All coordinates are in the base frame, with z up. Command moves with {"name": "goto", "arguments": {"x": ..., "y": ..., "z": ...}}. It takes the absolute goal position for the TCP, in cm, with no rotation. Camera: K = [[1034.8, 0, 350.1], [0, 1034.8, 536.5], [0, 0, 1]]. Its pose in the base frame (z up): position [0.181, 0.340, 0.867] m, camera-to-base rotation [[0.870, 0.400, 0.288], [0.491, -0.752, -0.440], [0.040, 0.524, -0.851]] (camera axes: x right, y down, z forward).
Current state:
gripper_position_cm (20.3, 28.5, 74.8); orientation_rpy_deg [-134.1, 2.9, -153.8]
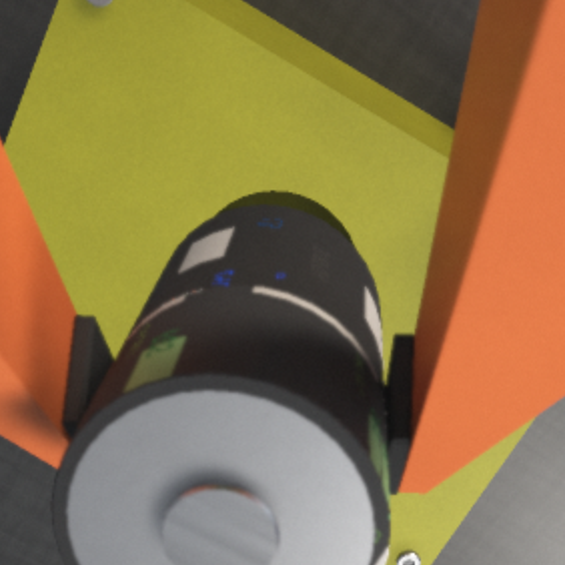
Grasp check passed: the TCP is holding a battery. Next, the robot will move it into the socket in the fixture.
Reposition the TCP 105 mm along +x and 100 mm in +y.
{"name": "goto", "arguments": {"x": 30.8, "y": 38.5, "z": 74.8}}

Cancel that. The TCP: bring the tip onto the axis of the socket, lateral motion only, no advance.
{"name": "goto", "arguments": {"x": 20.9, "y": 27.3, "z": 74.8}}
